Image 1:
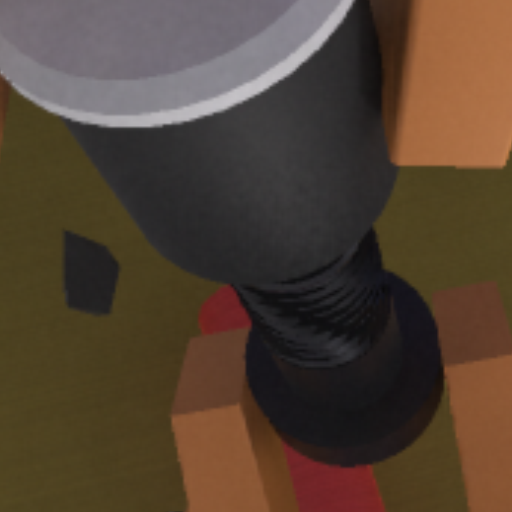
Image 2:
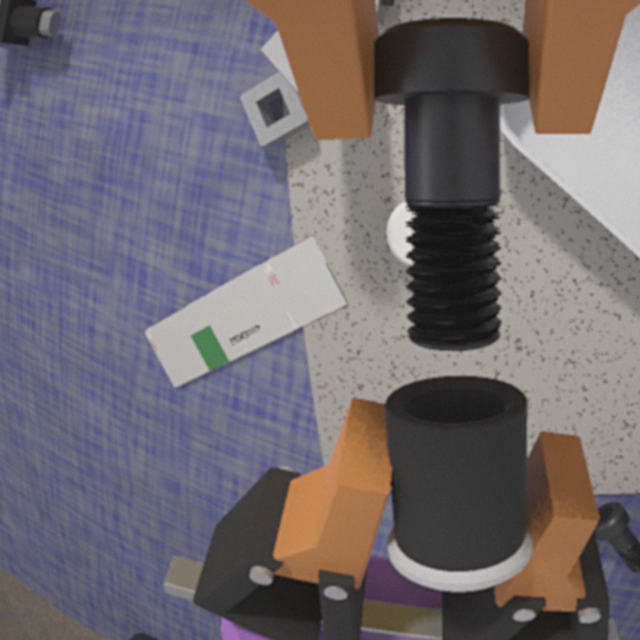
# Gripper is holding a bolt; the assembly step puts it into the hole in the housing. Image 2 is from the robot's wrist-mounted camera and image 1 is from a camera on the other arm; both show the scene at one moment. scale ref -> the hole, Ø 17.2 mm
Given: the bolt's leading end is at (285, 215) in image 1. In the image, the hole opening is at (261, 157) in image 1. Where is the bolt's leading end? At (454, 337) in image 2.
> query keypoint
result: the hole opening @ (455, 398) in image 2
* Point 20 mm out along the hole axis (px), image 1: (302, 250)
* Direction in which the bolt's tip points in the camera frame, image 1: [-0.24, -0.32, -0.92]
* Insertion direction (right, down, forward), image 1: [-0.25, -0.31, -0.92]
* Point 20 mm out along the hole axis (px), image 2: (452, 285)
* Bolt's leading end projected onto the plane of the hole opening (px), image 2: (456, 399)
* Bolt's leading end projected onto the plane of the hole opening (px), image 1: (261, 160)
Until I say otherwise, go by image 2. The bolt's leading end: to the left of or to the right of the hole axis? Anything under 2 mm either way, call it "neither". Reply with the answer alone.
neither
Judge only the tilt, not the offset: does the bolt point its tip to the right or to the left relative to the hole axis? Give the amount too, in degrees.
Left, 1°
